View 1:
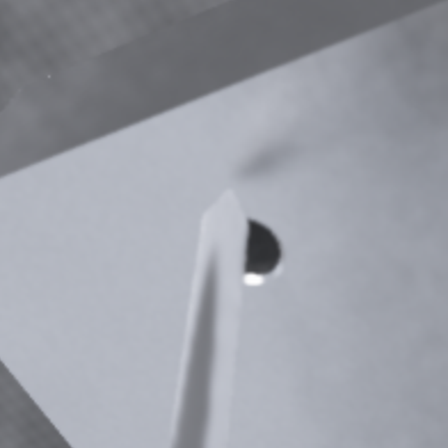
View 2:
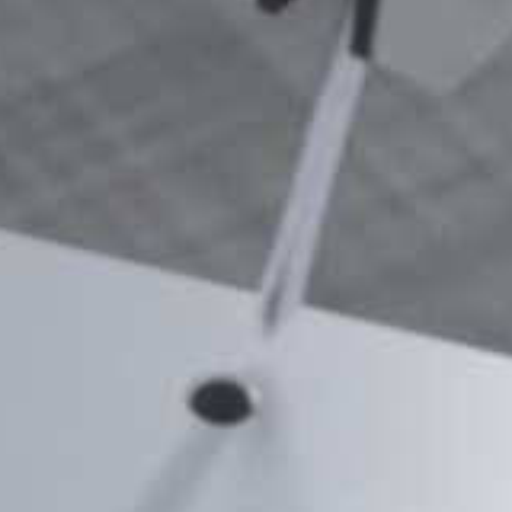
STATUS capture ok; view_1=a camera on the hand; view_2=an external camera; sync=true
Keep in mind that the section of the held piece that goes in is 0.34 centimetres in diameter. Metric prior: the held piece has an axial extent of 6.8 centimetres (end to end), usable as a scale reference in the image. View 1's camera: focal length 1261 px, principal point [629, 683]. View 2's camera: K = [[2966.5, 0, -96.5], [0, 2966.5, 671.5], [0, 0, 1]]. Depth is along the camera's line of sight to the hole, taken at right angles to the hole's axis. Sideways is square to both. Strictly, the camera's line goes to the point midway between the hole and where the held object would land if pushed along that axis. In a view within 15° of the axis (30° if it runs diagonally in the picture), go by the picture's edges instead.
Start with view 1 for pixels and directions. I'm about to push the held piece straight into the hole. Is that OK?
No. Tilt the held piece's tail end 9 degrees left, pivoting on its tip. Move the held piece 3 mm right and 5 mm away from the camera. Then push it straight in.
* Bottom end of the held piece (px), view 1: [229, 192]
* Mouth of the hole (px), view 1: [249, 251]
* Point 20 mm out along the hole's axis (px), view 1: [192, 385]
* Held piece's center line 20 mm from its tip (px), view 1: [211, 339]
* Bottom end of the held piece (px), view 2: [265, 343]
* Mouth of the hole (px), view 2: [221, 398]
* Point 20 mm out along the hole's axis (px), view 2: [244, 215]
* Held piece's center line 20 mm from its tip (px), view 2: [312, 186]
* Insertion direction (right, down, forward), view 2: [0.00, 0.61, 0.80]
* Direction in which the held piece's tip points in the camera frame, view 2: [-0.07, 0.49, 0.87]
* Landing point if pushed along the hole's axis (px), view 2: [263, 357]
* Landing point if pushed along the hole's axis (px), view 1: [233, 183]
